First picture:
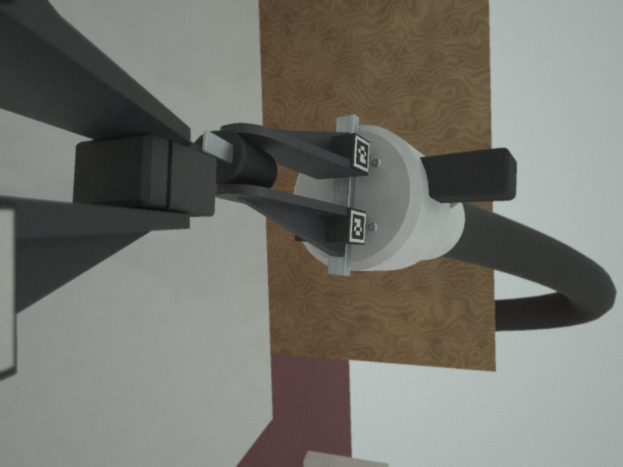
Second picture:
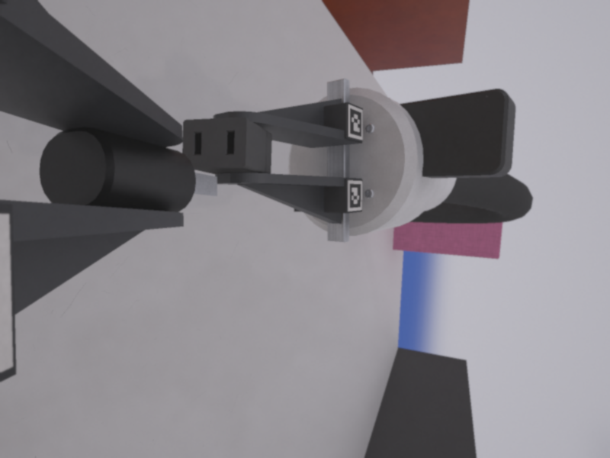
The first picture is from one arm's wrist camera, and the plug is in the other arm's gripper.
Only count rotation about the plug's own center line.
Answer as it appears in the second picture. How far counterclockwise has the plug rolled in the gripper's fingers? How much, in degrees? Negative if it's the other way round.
0
